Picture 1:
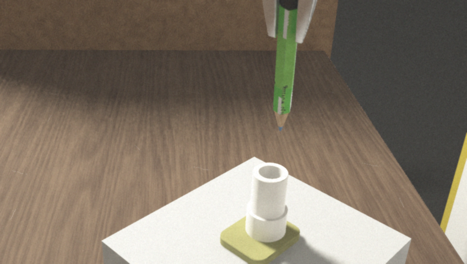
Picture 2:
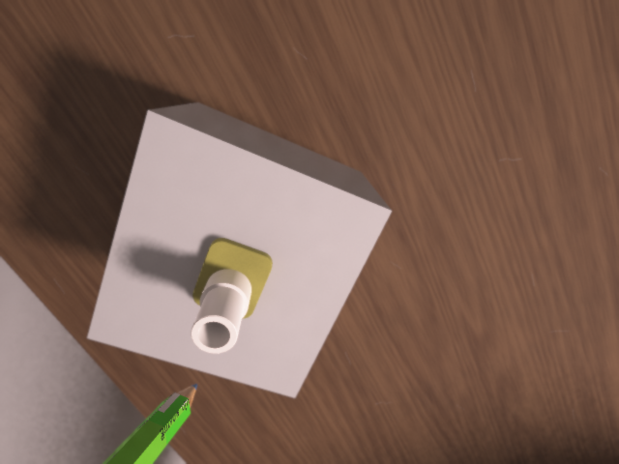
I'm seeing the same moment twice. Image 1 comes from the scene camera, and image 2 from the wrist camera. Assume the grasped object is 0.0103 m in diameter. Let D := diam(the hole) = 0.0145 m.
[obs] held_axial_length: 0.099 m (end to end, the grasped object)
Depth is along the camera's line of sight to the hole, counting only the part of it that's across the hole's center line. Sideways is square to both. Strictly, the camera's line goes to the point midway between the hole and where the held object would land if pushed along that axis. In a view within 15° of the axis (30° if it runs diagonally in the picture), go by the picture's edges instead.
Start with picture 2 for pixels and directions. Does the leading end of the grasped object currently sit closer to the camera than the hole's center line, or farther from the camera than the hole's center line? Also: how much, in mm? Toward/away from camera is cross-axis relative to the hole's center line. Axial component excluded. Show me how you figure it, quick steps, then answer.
Picture 2: leading end at (196, 385), hole at (214, 335)
Picture 1: leading end at (280, 130), hole at (270, 172)
Let g be the gap along the axis, d the offset away from picture 2's camera, and s the offset to the right in picture 2
s ≈ -0.7 mm
In picture 2 it looks 19.7 mm out along the axis: 0.61 g + 0.79 d = 19.7
In picture 1 it looks 23.9 mm out along the axis: 0.84 g + 0.46 d + 0.31 s = 23.9
Solving: g = 26.1 mm, d = 4.8 mm
Answer: farther, 4.8 mm
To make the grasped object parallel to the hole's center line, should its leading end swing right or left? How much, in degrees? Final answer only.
left, 11°
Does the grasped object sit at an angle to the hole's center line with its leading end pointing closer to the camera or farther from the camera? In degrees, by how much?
farther, 19°
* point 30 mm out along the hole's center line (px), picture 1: (274, 127)
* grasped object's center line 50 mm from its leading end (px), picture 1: (285, 66)
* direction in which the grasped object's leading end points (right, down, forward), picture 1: [0.01, 0.63, 0.78]
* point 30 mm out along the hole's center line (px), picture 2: (198, 383)
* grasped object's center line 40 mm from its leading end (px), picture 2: (148, 440)
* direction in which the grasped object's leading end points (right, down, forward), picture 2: [0.02, 0.00, 1.00]
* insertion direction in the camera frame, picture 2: [-0.06, -0.36, 0.93]
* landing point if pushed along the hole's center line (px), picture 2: (209, 343)
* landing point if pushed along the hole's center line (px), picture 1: (276, 169)
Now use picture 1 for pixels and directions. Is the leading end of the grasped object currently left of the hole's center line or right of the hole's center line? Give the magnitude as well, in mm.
right, 3.2 mm
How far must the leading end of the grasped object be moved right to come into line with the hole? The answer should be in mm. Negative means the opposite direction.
-3.2
